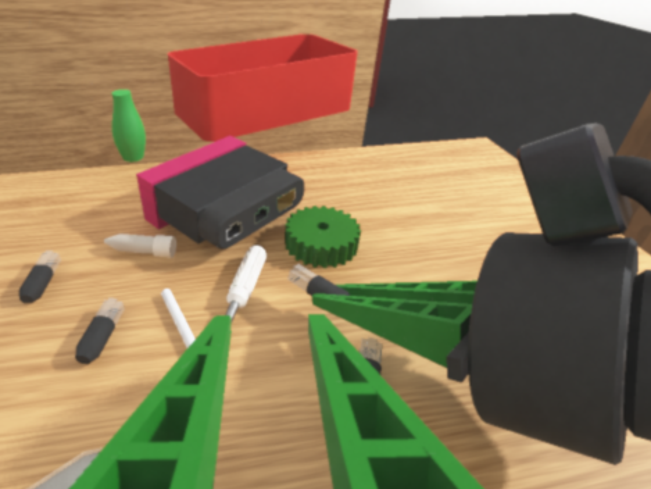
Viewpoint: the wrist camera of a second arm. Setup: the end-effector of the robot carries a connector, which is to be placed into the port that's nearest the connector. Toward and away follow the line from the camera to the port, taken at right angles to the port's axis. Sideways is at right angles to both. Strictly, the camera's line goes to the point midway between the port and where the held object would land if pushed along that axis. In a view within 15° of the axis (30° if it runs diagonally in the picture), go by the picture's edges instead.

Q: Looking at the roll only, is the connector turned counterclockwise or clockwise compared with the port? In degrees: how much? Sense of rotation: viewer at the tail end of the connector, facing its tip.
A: Unclear from this view: somewhere between 29° clockwise and 4° counterclockwise. A closer look or another angle would help.

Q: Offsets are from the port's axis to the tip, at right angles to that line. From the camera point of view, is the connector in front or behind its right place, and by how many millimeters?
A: Behind, 3 mm

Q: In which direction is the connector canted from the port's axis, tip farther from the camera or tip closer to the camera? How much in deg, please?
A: 0°
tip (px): (294, 272)
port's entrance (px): (234, 231)
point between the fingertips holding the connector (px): (322, 294)
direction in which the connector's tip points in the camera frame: [-0.72, -0.42, 0.56]
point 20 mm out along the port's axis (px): (254, 243)
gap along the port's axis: 55 mm
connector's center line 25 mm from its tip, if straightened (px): (326, 292)
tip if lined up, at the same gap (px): (294, 268)
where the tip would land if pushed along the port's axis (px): (234, 235)
